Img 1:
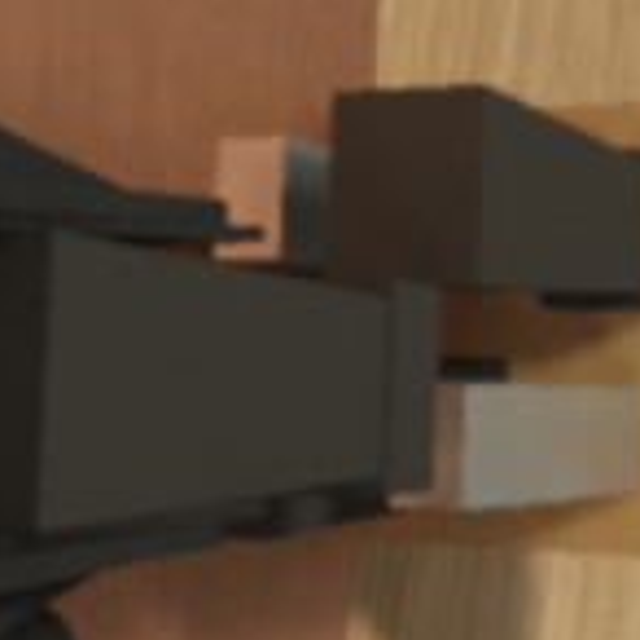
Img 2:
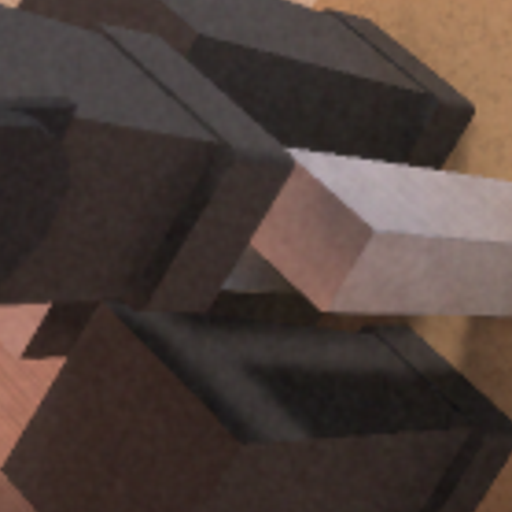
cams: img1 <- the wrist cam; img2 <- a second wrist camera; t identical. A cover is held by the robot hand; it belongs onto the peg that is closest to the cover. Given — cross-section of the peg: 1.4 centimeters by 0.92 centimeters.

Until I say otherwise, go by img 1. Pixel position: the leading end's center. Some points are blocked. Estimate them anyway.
[371, 386]
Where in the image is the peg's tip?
[427, 445]
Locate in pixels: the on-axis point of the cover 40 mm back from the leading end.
[56, 380]
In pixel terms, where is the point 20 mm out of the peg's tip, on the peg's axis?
[307, 450]
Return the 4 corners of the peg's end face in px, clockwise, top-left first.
[395, 381], [465, 382], [461, 511], [390, 507]
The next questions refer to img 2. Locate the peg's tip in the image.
[302, 228]
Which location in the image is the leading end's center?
[179, 171]
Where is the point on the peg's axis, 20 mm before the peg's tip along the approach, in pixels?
[150, 214]
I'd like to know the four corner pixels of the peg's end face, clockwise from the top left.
[280, 145], [375, 230], [324, 313], [231, 226]
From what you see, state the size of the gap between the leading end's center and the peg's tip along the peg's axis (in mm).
11.6 mm
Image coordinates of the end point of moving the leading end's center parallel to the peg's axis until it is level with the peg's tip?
[264, 182]
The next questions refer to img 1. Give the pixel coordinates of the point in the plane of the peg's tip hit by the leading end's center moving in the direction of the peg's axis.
[436, 387]
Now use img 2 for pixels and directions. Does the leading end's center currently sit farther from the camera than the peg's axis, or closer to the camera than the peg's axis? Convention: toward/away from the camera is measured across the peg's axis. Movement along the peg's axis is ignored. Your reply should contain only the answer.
Farther
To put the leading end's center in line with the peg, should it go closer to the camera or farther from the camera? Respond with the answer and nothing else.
Closer
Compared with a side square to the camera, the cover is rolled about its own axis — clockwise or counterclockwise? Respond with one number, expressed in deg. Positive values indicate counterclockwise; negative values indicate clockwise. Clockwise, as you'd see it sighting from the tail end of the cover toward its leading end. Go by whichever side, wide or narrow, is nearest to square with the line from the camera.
-29
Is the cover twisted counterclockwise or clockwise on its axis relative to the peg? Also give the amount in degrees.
0°
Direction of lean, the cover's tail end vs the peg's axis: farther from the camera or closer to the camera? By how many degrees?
0°
